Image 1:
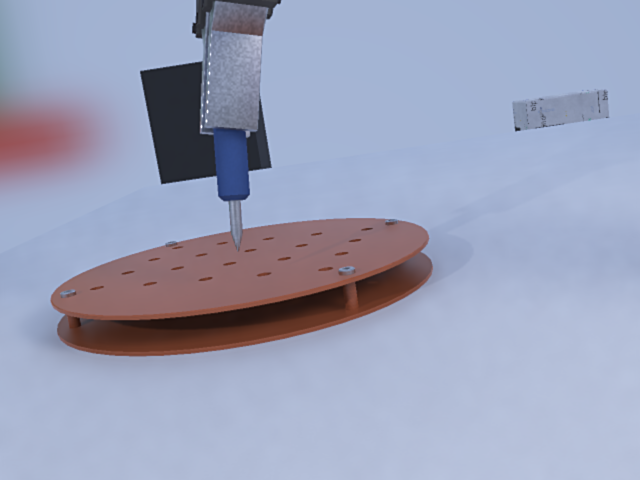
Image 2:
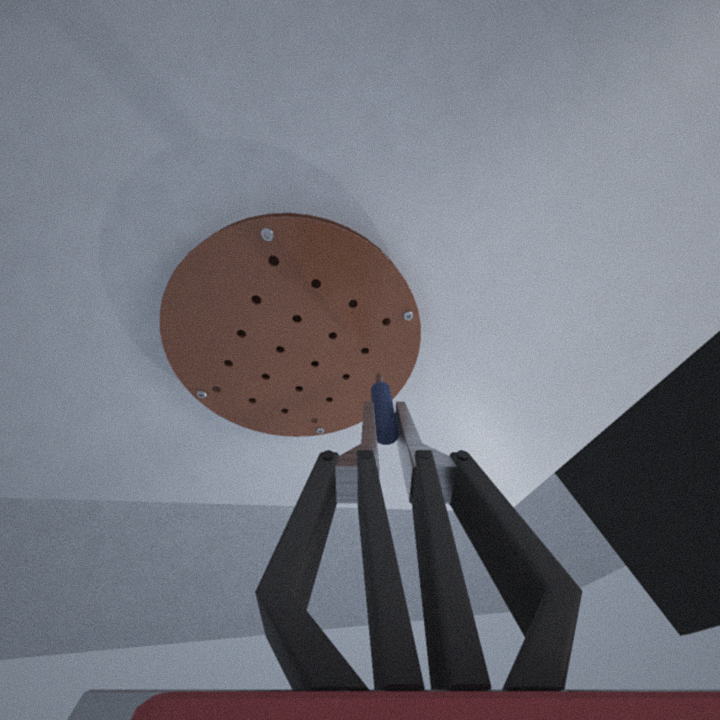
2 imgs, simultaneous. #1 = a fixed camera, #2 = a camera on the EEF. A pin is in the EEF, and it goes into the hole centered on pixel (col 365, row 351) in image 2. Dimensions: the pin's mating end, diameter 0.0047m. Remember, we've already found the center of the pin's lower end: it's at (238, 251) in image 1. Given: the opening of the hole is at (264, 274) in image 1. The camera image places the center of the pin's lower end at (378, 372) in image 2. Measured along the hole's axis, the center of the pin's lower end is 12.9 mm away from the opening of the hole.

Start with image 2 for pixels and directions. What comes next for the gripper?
Swing the pin's back end 5° right and 8° away from the camera, pivoting on its tip. Shift the pin 5 mm left and 12 mm towards the camera. Then push it straight in.
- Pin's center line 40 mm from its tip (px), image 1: (230, 149)
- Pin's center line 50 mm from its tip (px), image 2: (384, 419)
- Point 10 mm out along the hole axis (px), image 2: (367, 359)
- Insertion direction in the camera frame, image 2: [-0.12, -0.59, 0.80]
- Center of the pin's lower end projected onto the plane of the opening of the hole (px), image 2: (374, 361)
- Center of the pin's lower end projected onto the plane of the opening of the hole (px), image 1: (243, 282)
